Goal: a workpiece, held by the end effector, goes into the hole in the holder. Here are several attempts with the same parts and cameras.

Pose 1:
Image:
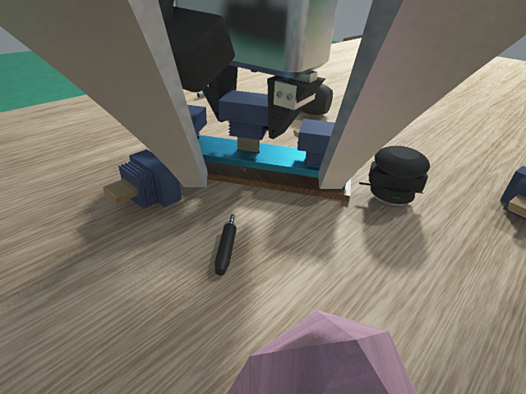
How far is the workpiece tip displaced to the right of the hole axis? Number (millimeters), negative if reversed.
0.0

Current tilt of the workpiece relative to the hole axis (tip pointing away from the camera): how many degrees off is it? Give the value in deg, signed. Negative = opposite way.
0

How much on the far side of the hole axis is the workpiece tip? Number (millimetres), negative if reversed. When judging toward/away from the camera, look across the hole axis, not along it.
0.0
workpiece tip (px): (248,149)

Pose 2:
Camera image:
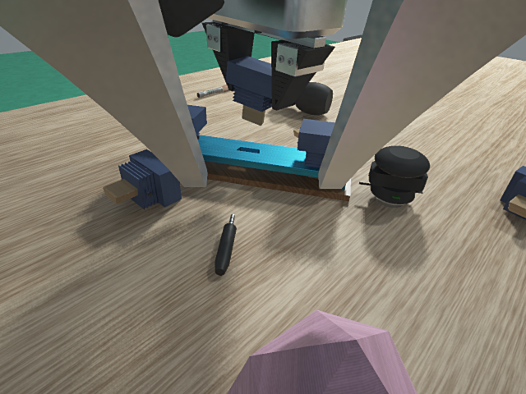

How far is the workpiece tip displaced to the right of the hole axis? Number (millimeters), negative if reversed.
3.2

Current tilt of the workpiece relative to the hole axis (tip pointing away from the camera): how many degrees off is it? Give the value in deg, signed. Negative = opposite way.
2

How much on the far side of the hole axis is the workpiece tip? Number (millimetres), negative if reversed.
3.9
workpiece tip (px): (253,121)

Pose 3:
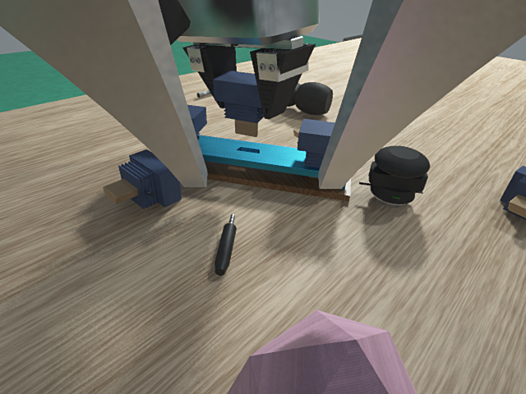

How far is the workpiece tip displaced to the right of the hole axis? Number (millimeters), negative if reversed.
-1.4

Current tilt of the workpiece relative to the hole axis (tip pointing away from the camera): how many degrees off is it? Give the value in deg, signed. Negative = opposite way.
0

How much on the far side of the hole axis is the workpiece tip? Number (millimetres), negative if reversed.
-5.3
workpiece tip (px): (247,133)
